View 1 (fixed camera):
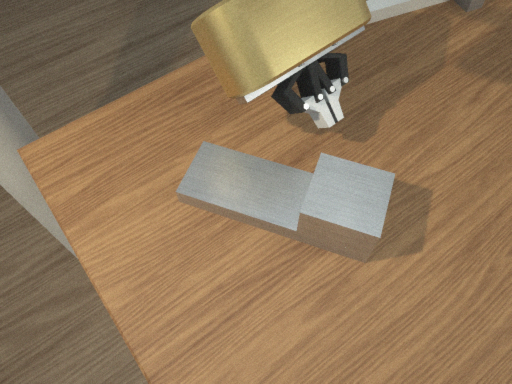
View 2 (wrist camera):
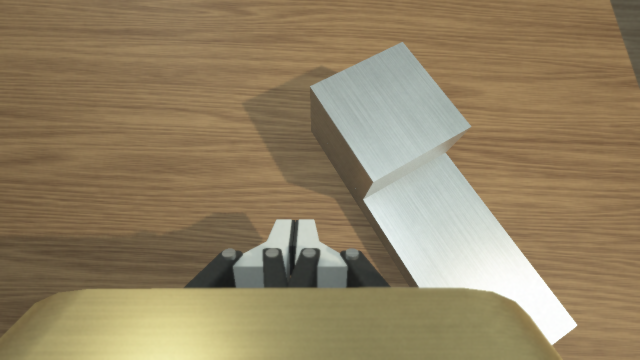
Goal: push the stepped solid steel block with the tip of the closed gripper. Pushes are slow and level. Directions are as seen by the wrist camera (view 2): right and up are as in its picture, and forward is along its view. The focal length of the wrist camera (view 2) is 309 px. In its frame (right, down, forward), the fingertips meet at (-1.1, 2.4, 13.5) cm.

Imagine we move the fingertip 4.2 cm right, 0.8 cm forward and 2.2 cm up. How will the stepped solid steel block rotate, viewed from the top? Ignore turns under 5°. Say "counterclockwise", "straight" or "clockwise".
straight
